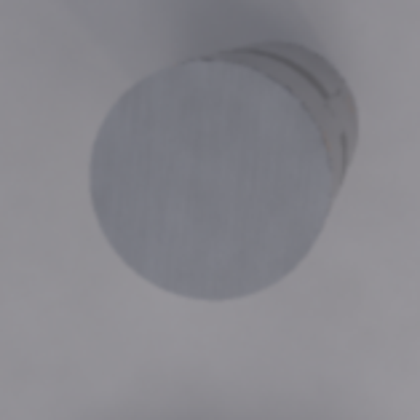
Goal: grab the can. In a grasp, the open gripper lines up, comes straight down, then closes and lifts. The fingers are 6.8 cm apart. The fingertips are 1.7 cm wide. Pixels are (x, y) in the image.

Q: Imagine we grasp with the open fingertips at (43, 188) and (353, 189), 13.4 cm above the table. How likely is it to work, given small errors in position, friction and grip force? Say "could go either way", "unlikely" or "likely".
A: could go either way
